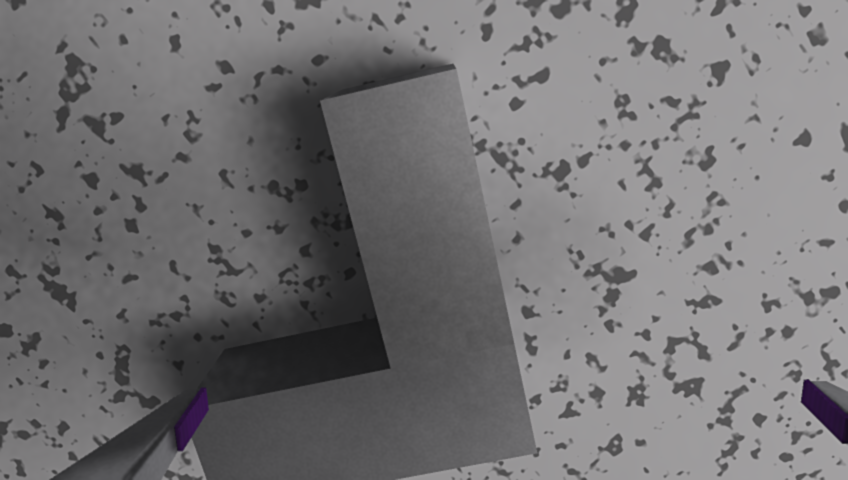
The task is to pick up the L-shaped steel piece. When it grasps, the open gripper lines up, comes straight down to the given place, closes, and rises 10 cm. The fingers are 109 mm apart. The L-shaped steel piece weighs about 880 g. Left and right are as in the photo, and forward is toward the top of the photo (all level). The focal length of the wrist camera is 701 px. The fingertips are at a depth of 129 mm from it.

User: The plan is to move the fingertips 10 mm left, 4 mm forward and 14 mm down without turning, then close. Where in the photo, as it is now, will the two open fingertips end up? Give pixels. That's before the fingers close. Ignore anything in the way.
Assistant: (179, 344) and (719, 335)

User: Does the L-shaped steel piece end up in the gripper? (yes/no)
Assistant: no

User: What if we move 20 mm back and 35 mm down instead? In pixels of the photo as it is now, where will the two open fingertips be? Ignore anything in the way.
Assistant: (261, 402) and (715, 396)

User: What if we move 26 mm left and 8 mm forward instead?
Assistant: (64, 359) and (662, 349)

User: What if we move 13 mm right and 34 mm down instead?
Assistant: (309, 327) and (784, 319)

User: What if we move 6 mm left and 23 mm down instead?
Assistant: (215, 346) and (720, 338)
